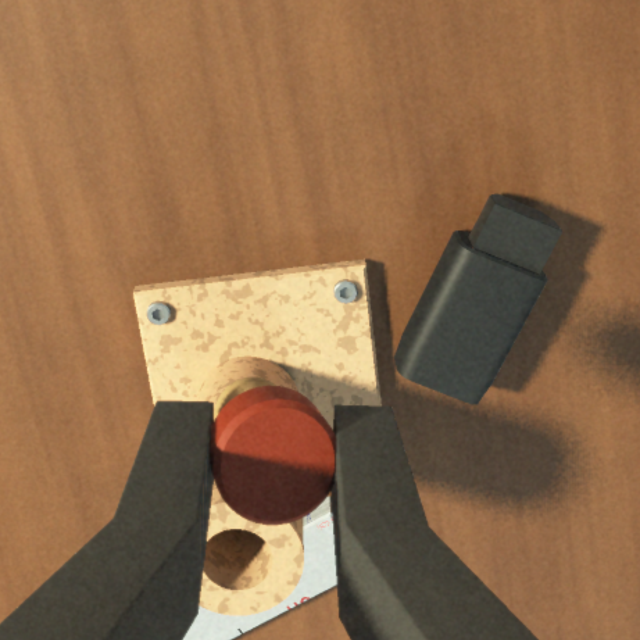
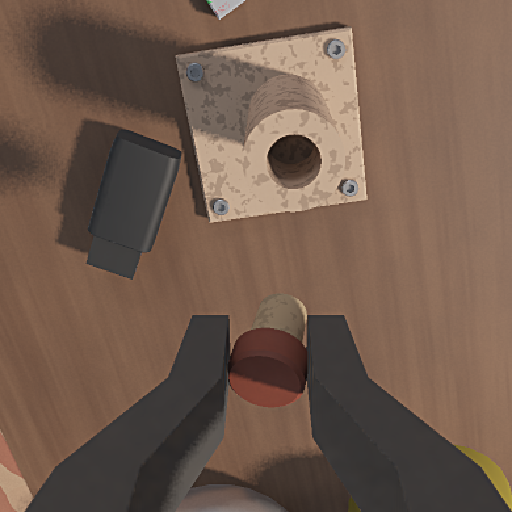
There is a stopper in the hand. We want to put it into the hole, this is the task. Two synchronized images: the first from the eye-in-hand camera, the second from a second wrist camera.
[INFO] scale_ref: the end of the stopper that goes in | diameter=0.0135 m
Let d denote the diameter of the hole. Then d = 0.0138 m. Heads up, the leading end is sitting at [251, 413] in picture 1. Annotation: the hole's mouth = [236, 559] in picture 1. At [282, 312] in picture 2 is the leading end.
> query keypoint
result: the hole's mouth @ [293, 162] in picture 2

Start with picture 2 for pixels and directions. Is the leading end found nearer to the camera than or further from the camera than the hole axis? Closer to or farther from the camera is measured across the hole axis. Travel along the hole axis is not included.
Further

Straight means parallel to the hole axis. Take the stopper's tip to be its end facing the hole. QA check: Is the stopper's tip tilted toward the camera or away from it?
The tip is tilted 12.4° toward the camera.

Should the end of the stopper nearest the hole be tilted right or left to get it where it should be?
left

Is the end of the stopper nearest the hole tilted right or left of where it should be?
right
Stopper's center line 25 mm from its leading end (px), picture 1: [277, 463]
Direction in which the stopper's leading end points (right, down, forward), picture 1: [-0.17, -0.07, 0.98]
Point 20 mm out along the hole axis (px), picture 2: [296, 185]
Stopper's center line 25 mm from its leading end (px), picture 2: [265, 380]
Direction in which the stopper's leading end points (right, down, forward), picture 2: [0.18, -0.64, 0.75]
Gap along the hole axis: 10 mm
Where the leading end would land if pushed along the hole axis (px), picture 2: [282, 296]
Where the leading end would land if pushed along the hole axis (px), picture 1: [253, 385]

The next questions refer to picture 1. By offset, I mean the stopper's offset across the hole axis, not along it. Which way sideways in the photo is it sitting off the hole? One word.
right

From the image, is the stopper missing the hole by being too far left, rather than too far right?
No
